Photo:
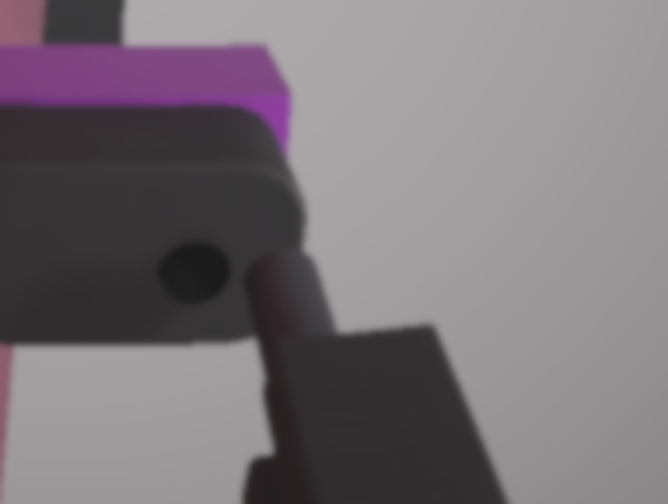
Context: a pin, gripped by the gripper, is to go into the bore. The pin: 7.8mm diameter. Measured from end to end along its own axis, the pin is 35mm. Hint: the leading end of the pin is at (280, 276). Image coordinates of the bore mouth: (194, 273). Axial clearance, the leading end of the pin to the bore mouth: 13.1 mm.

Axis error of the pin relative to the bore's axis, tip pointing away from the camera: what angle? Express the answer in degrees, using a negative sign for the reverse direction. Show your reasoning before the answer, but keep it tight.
Tip at (280, 276)
10 mm back along its center line: (298, 344)
If it were straight, that would be at (299, 331)
The difference has a component of 12.8 px farther from the camera
At about 7.91 px/mm, that's 12.8 / 7.91 = 1.6 mm
Its rear end leans asin(1.6 / 10) = 9° that way, so its tip points closer to the camera
So: -9
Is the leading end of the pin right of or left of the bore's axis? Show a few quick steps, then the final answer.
Tip at (280, 276), bore at (194, 273)
Gap along the axis ≈ 13.1 mm
Pushed straight in, it lands at (260, 216)
Its miss has a component of 78.5 px right
Scale that way ≈ 8.66 px/mm
Offset = 78.5 / 8.66 = 9.1 mm
So: Right
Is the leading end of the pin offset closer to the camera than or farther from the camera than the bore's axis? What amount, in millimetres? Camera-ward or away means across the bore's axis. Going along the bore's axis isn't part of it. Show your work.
Tip at (280, 276), bore at (194, 273)
Gap along the axis ≈ 13.1 mm
Pushed straight in, it lands at (260, 216)
Its miss has a component of 37.8 px closer to the camera
Scale that way ≈ 7.09 px/mm
Offset = 37.8 / 7.09 = 5.3 mm
So: Closer, 5.3 mm
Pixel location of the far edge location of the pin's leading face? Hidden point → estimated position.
(286, 301)
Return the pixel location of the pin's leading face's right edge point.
(317, 266)
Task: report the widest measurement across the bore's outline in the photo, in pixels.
76 px
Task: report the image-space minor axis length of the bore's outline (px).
61 px
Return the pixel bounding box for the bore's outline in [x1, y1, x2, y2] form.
[156, 242, 231, 304]
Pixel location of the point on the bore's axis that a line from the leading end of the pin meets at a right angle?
(206, 337)
